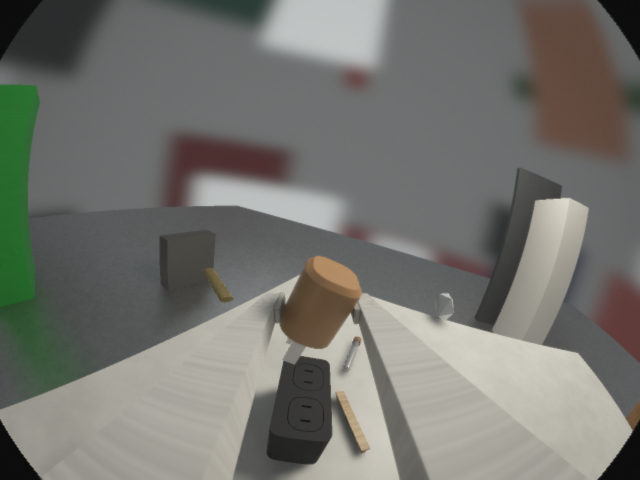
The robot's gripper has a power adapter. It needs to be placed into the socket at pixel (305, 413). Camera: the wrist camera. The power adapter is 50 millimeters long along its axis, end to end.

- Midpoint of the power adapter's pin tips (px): (290, 352)
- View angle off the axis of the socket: 34°
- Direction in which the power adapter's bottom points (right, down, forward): [-0.43, 0.87, 0.25]
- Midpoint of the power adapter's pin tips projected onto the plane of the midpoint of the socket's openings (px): (278, 414)
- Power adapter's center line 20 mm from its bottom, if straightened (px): (296, 321)
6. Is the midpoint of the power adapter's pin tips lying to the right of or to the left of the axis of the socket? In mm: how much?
17 mm left
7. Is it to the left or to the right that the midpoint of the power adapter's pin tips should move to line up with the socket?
Right
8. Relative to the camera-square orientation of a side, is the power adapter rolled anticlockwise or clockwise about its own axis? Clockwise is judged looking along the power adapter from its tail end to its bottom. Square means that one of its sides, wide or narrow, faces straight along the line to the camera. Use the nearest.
Anticlockwise
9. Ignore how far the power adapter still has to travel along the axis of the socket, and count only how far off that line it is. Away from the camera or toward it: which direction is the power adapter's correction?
Away from the camera.
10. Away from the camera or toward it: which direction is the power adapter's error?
Toward the camera.
